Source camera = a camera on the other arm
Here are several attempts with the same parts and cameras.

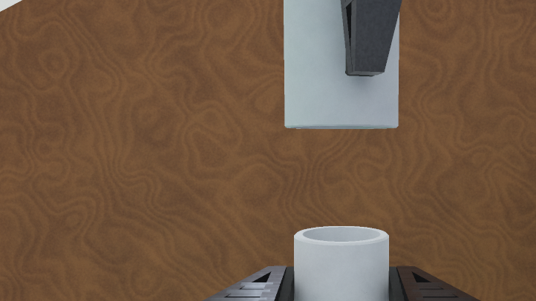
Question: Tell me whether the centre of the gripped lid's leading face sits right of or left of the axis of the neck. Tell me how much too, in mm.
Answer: 0.0 mm
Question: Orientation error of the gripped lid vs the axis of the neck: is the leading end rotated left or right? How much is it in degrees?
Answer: 0.0°
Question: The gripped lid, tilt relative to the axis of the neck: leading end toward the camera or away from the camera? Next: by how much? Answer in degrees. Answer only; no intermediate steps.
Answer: 0.0°
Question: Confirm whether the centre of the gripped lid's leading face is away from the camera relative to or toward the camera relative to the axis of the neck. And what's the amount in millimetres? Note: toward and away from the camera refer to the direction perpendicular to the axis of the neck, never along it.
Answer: 0.0 mm
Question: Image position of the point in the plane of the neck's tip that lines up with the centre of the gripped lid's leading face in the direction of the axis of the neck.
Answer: [341, 233]

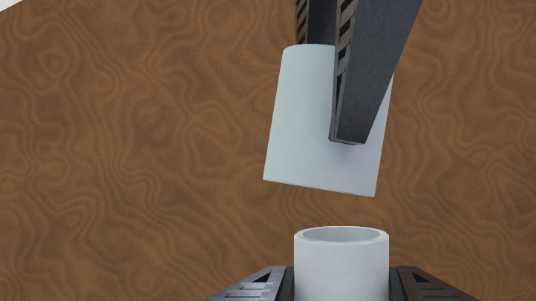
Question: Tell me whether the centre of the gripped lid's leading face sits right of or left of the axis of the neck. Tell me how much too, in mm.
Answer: 5.6 mm left
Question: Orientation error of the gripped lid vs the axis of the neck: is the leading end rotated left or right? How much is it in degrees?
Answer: 9.1° left
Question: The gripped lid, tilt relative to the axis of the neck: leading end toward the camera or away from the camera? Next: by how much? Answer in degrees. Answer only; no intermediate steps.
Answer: 5.5° toward
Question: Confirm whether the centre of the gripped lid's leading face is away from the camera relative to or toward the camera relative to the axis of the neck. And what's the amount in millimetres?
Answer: 0.9 mm toward
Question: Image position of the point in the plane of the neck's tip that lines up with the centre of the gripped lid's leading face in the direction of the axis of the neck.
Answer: [318, 234]

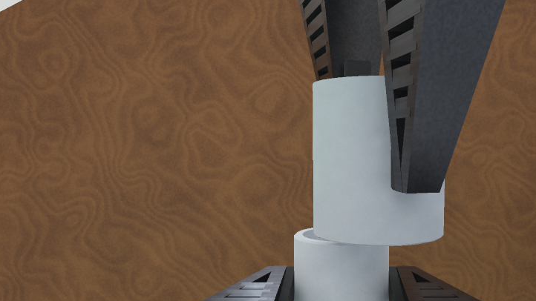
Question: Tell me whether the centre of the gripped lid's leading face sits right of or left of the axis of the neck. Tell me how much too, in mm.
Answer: 8.4 mm right
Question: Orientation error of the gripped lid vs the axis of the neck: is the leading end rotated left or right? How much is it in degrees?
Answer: 0.0°
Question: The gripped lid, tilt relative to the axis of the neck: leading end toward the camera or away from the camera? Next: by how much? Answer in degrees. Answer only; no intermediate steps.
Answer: 0.0°
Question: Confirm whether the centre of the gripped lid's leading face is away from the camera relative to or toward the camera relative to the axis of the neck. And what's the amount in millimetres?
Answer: 16.8 mm toward
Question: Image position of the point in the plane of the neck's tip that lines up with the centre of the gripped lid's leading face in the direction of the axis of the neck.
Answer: [377, 248]

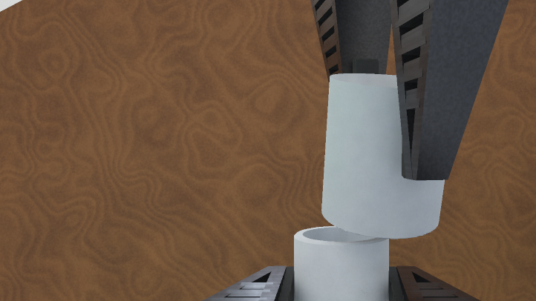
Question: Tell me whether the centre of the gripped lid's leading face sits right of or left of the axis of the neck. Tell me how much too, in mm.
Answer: 9.2 mm right
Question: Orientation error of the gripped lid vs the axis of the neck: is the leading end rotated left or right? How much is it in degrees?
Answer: 4.5° left
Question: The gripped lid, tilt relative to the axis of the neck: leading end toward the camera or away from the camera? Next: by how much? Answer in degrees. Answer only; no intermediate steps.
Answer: 12.8° away
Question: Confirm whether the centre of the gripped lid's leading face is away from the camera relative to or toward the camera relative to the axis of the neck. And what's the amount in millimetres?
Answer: 5.6 mm toward
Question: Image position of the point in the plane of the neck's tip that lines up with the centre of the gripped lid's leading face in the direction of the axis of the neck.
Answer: [379, 238]

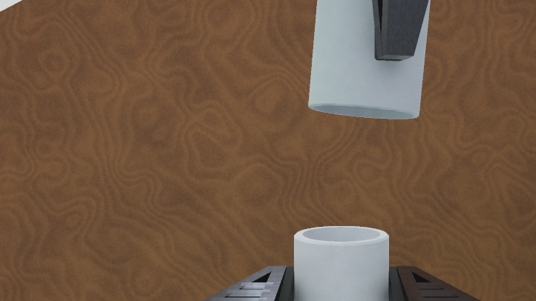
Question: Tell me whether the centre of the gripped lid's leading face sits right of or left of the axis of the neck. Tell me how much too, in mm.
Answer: 5.3 mm right
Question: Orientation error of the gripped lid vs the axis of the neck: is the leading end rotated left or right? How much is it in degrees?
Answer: 5.1° left
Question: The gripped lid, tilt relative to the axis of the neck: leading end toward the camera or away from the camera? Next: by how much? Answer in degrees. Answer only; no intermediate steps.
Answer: 2.0° toward
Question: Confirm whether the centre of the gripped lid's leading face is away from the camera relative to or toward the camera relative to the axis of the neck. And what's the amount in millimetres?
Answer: 2.7 mm away
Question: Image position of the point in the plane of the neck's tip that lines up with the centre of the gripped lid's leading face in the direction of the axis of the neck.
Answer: [362, 231]

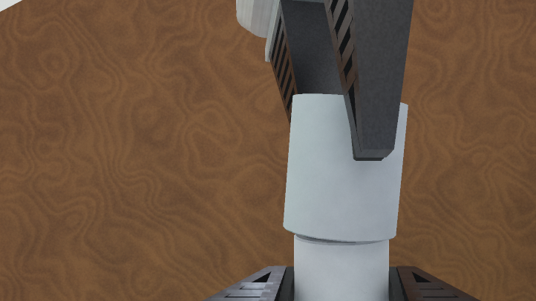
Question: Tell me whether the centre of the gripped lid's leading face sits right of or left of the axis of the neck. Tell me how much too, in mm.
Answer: 0.5 mm left
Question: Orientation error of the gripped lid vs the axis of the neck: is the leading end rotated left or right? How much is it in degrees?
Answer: 4.8° left
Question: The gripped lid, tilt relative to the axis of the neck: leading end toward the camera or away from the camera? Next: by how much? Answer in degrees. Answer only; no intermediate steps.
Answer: 0.3° toward
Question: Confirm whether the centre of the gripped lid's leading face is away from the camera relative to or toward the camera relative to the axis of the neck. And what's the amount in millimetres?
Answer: 2.2 mm toward
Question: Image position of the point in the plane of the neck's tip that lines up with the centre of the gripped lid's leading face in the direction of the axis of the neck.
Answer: [339, 235]

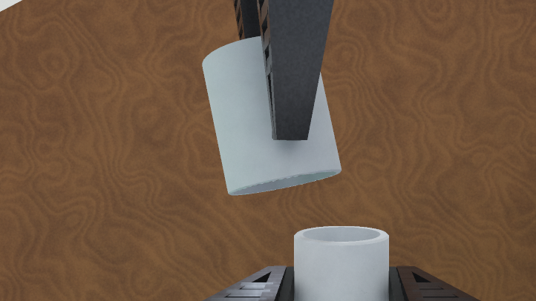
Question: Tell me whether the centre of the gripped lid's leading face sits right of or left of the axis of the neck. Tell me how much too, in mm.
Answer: 13.4 mm left
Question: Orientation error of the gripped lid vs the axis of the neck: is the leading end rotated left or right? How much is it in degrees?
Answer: 11.6° right
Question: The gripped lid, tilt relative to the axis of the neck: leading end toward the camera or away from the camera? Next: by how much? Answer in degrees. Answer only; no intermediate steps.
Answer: 9.0° toward
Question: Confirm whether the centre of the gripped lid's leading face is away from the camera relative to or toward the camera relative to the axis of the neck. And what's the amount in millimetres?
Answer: 2.5 mm toward
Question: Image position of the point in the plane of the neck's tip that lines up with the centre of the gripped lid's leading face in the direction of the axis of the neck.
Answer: [286, 236]

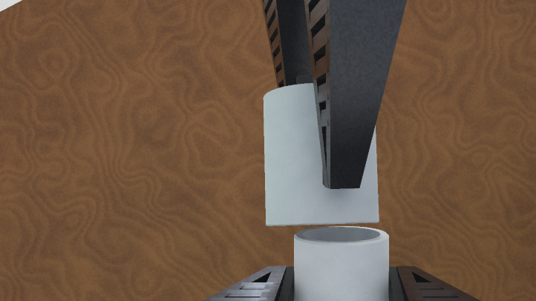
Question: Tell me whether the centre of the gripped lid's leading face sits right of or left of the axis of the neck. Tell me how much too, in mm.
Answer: 4.6 mm left
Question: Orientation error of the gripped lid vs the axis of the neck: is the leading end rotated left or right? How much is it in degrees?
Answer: 1.6° right
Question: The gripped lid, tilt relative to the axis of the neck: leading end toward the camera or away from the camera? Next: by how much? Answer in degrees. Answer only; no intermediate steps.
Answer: 9.4° toward
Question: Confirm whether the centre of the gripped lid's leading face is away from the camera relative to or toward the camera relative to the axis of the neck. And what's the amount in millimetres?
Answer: 1.9 mm toward
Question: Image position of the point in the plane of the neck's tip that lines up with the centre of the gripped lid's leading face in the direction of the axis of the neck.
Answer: [322, 235]
